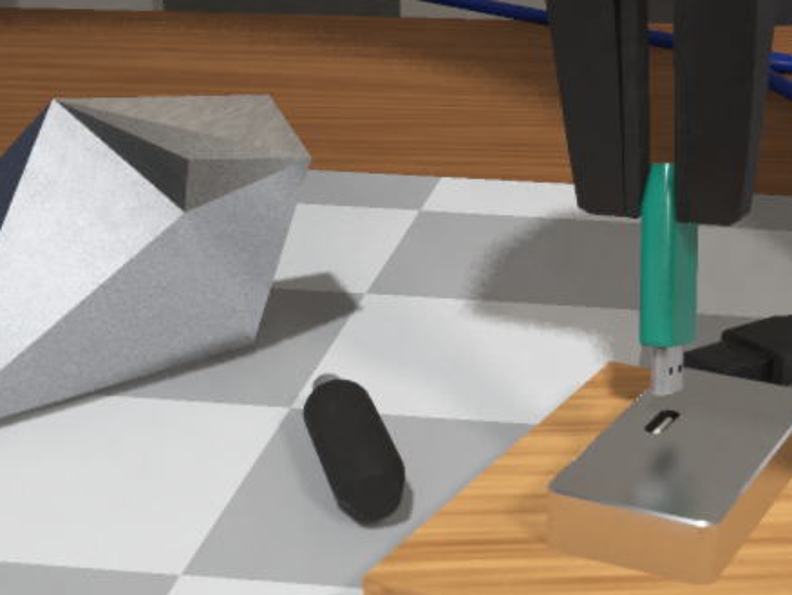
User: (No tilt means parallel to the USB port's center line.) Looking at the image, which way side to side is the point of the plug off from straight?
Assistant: Right

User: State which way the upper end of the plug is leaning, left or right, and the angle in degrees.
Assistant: Left, 2.0 degrees

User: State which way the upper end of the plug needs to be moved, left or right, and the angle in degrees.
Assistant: Right, 2.0 degrees

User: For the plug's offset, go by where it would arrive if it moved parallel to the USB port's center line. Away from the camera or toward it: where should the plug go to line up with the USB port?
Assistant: Away from it

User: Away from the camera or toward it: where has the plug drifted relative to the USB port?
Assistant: Toward it

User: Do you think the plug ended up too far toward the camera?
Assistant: Yes

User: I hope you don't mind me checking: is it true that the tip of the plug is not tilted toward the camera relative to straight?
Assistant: No
